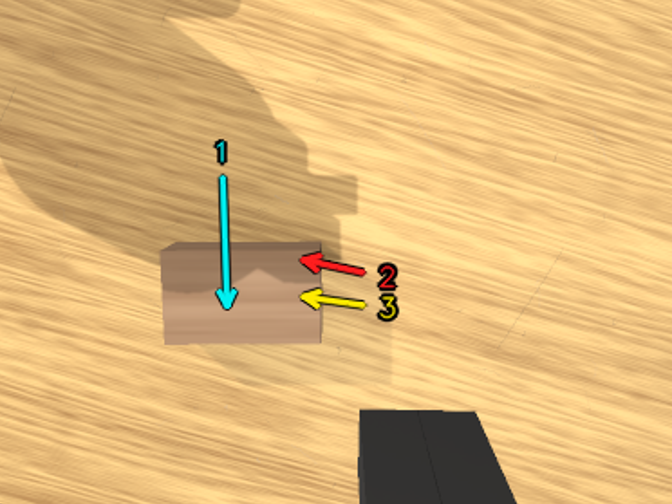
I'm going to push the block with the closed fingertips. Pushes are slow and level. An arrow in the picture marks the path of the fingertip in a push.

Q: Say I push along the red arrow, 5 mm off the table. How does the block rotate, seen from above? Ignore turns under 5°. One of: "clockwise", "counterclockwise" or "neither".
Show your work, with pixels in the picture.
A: The push goes from (362, 272) to (304, 259).
In the picture, it goes mostly left.
The center of mass is at (245, 291).
The push's line passes above the center of mass.
Pushing left, above the center of mass, turns it counterclockwise.
Answer: counterclockwise
